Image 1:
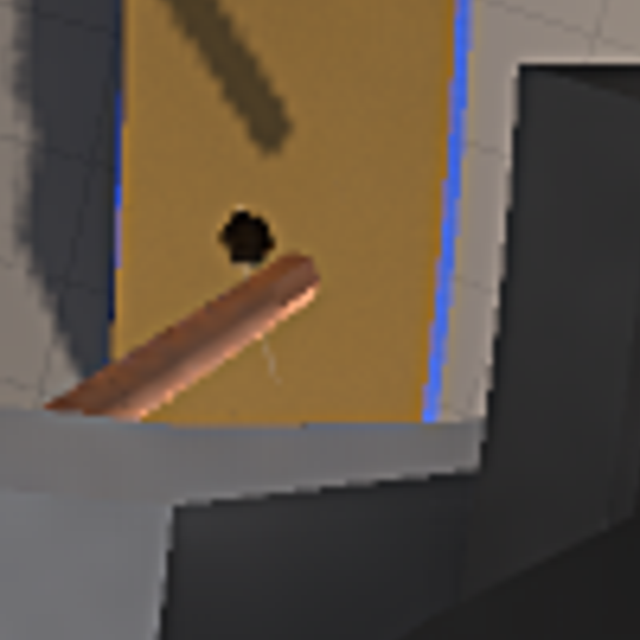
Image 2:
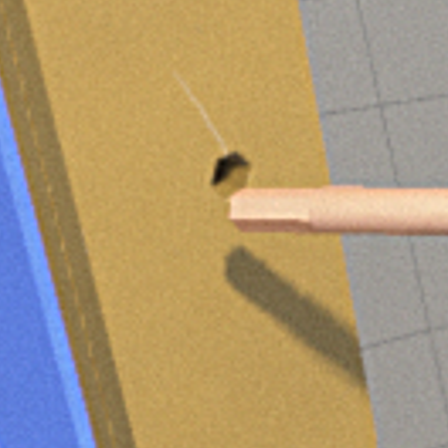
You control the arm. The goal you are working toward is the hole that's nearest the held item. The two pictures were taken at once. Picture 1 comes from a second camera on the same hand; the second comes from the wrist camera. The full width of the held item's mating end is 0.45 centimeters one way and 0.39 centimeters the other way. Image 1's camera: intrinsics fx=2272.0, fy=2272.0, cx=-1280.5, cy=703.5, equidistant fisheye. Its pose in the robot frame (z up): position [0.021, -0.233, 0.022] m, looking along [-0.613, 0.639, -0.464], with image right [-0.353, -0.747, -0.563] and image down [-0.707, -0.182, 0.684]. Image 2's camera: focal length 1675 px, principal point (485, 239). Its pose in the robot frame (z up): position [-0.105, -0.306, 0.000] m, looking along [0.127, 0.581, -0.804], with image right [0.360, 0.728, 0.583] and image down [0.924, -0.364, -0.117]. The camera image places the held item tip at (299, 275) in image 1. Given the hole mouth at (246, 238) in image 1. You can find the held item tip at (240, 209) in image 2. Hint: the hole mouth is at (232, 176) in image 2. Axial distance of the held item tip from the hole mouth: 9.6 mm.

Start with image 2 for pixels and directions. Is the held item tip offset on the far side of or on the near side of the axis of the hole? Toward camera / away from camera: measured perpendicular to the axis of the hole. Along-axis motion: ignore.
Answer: near side
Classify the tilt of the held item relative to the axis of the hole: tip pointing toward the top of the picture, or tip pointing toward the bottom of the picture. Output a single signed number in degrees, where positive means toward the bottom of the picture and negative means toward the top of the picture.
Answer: 15
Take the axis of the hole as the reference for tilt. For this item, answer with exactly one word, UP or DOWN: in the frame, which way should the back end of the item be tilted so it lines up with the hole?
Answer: DOWN
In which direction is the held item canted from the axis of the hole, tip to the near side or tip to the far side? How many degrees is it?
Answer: near side, 13°
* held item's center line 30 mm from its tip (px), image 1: (151, 374)
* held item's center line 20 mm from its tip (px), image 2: (409, 211)
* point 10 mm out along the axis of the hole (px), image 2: (288, 195)
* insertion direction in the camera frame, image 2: [-0.67, -0.22, 0.70]
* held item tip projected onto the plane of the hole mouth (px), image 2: (188, 190)
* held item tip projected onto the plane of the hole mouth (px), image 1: (305, 251)
